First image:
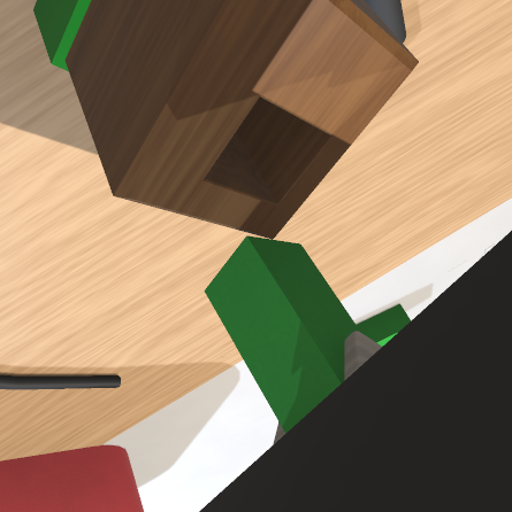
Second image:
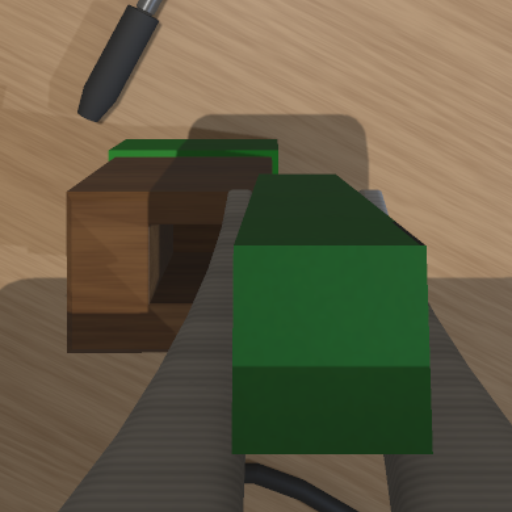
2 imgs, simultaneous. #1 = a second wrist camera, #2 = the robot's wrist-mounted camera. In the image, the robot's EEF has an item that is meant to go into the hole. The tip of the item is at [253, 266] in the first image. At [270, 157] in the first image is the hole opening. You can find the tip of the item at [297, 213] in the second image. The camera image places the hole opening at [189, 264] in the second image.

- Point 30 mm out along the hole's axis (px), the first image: [357, 307]
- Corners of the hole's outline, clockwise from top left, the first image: [260, 97], [332, 136], [277, 204], [204, 179]
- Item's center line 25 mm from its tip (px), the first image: [322, 376]
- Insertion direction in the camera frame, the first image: [-0.43, -0.79, 0.44]
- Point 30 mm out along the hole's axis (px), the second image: [158, 346]
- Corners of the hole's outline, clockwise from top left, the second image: [149, 225], [228, 225], [228, 303], [149, 303]
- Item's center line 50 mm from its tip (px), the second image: [315, 286]
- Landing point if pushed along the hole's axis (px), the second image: [296, 209]
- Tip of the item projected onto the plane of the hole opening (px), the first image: [249, 258]
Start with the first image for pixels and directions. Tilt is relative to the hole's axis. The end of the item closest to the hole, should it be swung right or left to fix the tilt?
It should be swung right.
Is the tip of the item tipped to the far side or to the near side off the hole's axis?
Near side
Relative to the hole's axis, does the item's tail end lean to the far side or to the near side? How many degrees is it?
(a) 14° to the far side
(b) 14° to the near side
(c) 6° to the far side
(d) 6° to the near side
c
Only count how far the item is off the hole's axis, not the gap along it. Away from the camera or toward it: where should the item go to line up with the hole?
Toward it
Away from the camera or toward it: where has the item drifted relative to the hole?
Away from it
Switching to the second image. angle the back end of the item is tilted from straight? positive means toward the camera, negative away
+8°
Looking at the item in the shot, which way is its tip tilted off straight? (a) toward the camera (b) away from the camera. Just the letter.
b
